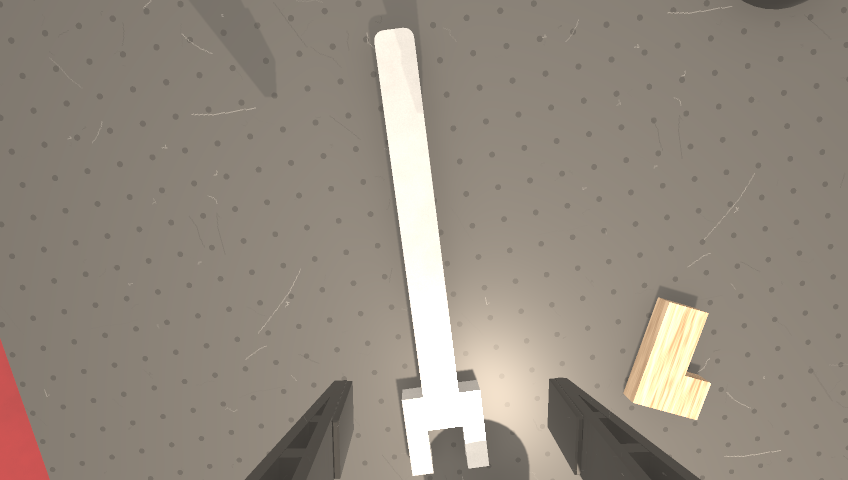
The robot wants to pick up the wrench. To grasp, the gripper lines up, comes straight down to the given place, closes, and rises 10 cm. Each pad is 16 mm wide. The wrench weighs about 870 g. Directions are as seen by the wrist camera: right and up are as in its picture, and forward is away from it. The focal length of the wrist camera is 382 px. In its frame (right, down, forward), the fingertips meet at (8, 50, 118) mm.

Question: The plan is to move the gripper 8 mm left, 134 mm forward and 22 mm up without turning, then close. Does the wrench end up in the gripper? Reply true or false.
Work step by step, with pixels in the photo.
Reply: Open fingertips: (379, 283) and (470, 283)
Their height above the table: 8 mm
Way in: clear.
The fingers overlap it by 6 mm from their tips.
Width at the pads: 25 mm
Once gripped, the pads press on it about 5° from head-on.
Weight: about 870 g
Center of mass: (426, 282), 1 mm horizontally from the middle of where it's gripped
The pads can hold that.
Answer: true
